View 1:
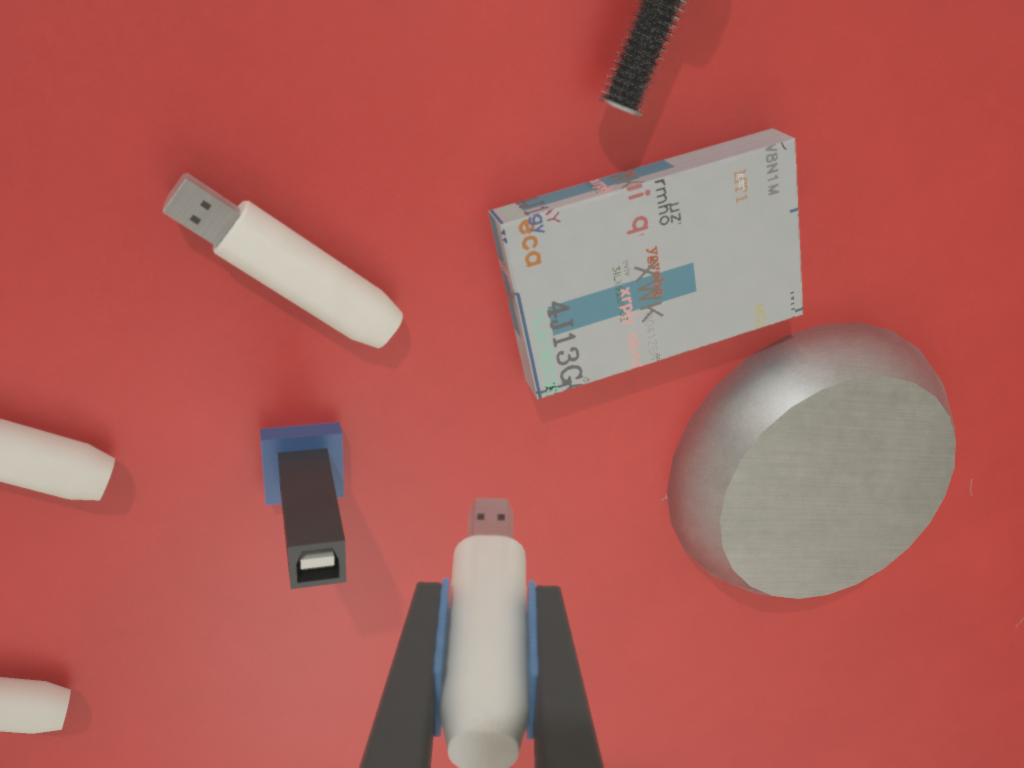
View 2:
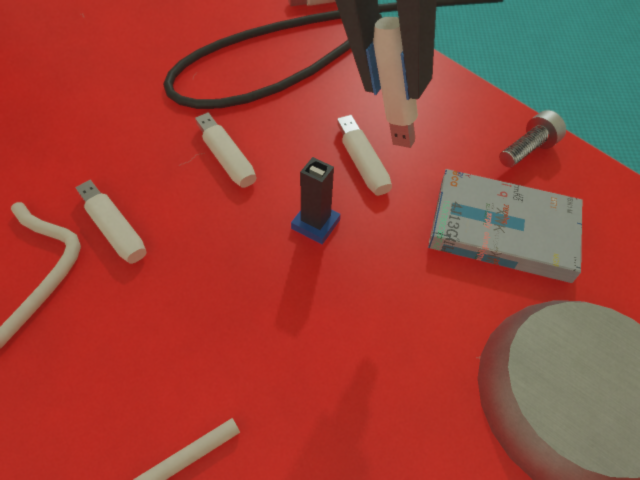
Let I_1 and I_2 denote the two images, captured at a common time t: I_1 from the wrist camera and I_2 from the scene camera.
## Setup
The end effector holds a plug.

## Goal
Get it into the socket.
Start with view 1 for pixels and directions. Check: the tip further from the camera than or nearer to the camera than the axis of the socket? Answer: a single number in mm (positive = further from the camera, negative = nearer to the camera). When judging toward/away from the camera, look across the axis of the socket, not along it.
-12.4
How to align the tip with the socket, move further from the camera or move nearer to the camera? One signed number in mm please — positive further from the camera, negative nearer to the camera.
12.4
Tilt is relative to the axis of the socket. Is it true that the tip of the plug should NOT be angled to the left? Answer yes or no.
no
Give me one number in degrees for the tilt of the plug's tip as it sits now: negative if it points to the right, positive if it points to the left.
-15°
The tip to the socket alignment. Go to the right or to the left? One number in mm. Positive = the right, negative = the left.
-33.6
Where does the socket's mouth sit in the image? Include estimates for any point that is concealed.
(317, 565)
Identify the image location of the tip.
(491, 514)
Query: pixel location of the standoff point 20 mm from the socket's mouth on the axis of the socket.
(328, 633)
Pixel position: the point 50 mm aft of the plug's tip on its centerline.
(483, 738)
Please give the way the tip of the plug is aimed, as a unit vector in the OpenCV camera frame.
[0.00, -0.49, 0.87]
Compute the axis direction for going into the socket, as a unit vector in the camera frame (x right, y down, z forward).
[-0.26, -0.45, 0.85]
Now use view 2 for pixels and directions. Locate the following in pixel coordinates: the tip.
(405, 141)
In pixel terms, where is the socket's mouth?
(317, 169)
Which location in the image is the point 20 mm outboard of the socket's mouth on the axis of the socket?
(318, 135)
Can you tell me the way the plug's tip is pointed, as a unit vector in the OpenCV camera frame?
[0.23, 0.63, 0.75]
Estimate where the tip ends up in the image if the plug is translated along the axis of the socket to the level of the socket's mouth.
(399, 168)
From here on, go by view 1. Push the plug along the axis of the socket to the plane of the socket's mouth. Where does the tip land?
(470, 466)
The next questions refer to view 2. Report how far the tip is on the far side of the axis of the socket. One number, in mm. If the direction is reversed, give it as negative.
5.9
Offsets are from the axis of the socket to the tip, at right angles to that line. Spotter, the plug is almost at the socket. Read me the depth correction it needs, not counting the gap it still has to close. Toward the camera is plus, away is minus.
+5.9 mm
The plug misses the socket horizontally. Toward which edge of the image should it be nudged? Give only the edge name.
left
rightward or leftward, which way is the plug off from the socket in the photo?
rightward
